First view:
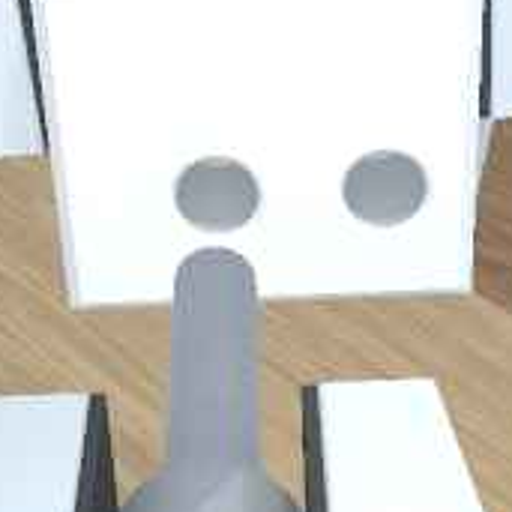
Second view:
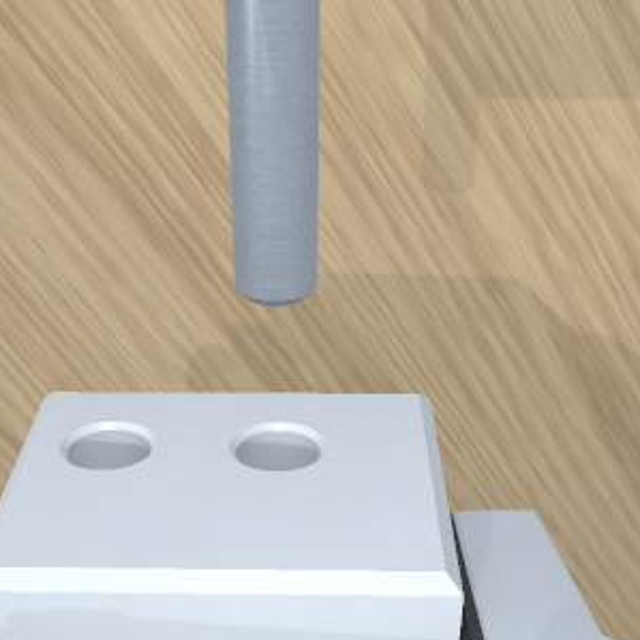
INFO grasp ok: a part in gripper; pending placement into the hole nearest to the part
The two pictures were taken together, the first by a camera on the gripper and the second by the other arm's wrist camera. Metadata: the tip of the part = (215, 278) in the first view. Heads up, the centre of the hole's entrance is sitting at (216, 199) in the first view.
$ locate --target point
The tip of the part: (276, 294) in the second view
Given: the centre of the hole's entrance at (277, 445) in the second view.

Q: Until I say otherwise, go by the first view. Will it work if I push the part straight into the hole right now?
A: Yes. It's lined up and straight, so guide it straight in.
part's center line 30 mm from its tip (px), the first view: (212, 458)
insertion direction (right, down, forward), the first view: [-0.04, -0.58, 0.81]
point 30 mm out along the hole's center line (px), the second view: (274, 156)
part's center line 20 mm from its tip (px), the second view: (273, 75)
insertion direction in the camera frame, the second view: [0.01, 0.82, 0.57]
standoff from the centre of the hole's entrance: 16.9 mm
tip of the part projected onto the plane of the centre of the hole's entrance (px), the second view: (277, 445)
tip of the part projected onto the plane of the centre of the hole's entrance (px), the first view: (216, 199)
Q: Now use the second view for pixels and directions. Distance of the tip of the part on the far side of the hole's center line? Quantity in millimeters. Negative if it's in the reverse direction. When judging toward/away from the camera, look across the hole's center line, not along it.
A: 0.0
